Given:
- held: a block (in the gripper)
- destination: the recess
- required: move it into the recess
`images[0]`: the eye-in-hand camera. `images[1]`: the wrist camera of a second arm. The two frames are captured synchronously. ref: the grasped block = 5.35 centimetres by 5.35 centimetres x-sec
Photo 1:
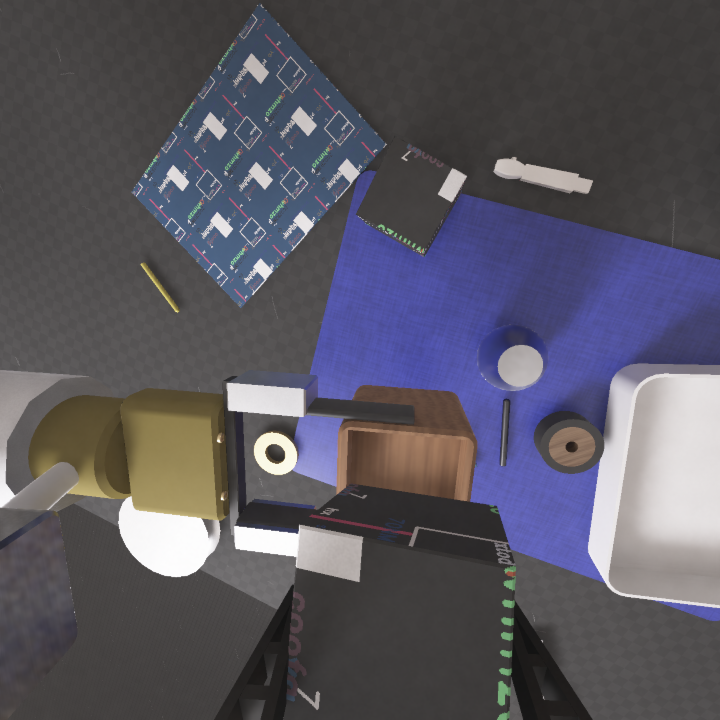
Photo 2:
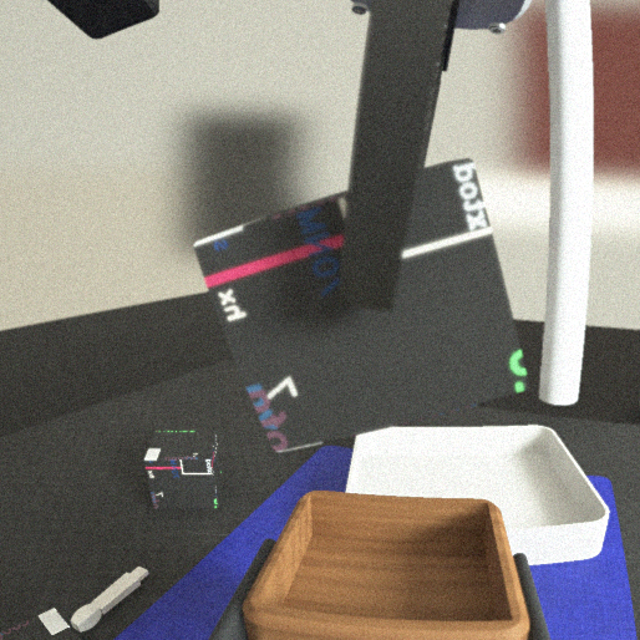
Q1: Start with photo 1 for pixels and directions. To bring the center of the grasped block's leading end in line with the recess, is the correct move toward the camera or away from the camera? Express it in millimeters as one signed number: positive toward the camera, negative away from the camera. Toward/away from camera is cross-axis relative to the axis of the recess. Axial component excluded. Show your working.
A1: Photo 1: leading end at (415, 568), recess at (402, 487)
Photo 2: leading end at (400, 373), recess at (391, 549)
Let g be the gap along the axis, d the offset away from photo 1's camera, and s the offset to the right in photo 1
s ≈ 5.0 mm
In photo 1 it looks 27.5 mm out along the axis: 0.54 g + 0.84 d - 0.02 s = 27.5
In photo 2 it looks 42.8 mm out along the axis: 0.82 g + 0.01 d + 0.57 s = 42.8
Solving: g = 48.7 mm, d = 1.5 mm
Answer: 1.5

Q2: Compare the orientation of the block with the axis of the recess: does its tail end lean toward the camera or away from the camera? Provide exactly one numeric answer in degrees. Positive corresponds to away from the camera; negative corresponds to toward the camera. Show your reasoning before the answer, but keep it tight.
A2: If it were straight, the block would be seen about 44° from end-on
It's seen about 26° from end-on
Its tail end leans 44 - 26 = 18° toward the camera, so its leading end points away from the camera
Answer: -18

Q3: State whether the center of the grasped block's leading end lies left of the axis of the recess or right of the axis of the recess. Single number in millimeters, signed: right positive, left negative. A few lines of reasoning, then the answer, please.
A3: Leading end at (415, 568), recess at (402, 487)
Gap along the axis ≈ 48.6 mm
Pushed straight in, it lands at (412, 490)
Its miss has a component of 10.0 px right
Scale that way ≈ 2.02 px/mm
Offset = 10.0 / 2.02 = 5.0 mm
Answer: 5.0

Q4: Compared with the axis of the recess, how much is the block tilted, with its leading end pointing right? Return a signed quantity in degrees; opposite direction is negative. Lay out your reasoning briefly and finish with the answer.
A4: Leading end at (415, 568)
30 mm back along its center line: (401, 619)
If it were straight, that would be at (417, 653)
The difference has a component of 16.1 px left
At about 3.59 px/mm, that's 16.1 / 3.59 = 4.5 mm
Its tail end leans asin(4.5 / 30) = 9° that way, so its leading end points right
Answer: 9

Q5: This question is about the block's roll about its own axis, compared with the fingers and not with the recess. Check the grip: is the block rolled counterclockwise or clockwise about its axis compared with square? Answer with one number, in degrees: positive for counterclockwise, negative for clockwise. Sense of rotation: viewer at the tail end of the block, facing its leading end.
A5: -4

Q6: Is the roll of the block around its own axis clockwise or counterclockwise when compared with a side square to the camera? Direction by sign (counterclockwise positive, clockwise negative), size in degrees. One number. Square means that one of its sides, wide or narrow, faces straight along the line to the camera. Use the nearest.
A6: 11
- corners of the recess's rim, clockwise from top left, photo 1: (348, 429), (467, 440), (455, 543), (344, 530)
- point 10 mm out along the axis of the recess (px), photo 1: (402, 500)
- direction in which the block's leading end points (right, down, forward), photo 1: [0.26, 0.09, 0.96]
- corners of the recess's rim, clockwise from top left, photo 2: (310, 493), (487, 503), (512, 620), (256, 602)
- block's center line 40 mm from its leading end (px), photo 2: (351, 216)
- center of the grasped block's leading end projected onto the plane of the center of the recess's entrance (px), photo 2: (396, 539)

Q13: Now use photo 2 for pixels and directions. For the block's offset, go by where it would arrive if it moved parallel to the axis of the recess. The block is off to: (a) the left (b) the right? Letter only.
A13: b

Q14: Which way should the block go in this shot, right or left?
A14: It should go left.
